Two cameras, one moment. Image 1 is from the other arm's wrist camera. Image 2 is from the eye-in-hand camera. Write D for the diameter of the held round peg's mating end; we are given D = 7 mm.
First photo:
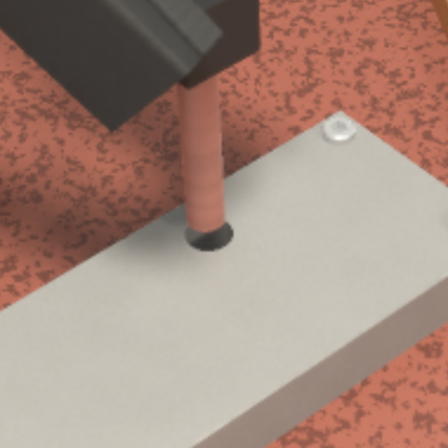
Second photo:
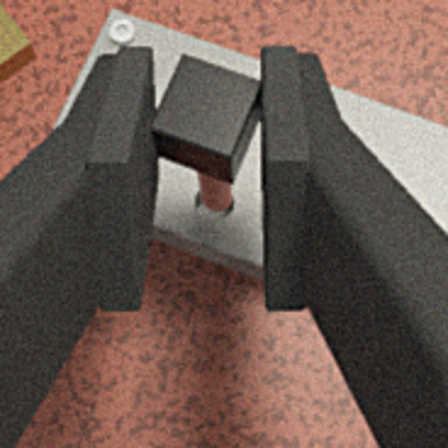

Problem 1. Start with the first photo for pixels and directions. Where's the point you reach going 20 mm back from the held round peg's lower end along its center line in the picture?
(200, 132)
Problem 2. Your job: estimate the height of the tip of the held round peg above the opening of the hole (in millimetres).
4.6
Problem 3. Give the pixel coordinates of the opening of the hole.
(209, 234)
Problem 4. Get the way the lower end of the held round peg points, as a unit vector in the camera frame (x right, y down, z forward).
[0.04, 0.66, 0.75]
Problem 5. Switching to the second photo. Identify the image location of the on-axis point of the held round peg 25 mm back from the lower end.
(212, 157)
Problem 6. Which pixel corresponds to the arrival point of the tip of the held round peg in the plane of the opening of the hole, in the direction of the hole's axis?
(217, 202)
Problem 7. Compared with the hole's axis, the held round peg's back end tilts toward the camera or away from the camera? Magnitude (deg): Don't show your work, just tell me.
0°
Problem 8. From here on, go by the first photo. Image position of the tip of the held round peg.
(205, 218)
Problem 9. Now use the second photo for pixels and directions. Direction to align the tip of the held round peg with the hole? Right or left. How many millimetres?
0.7 mm left
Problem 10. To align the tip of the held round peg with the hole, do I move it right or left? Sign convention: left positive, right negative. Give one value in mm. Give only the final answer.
0.7
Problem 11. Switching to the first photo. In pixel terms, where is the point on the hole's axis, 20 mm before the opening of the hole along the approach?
(203, 150)
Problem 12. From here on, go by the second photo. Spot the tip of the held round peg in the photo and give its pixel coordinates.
(216, 195)
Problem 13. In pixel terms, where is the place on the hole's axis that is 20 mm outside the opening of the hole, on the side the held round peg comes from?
(210, 172)
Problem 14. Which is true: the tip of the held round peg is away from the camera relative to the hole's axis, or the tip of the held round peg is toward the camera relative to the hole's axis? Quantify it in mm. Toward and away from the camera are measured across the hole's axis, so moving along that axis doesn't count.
0.1 mm toward
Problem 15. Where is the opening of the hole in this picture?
(214, 201)
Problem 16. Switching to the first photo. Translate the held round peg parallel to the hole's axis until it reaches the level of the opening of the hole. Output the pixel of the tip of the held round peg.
(206, 236)
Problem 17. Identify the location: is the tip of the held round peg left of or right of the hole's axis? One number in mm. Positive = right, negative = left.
-0.4
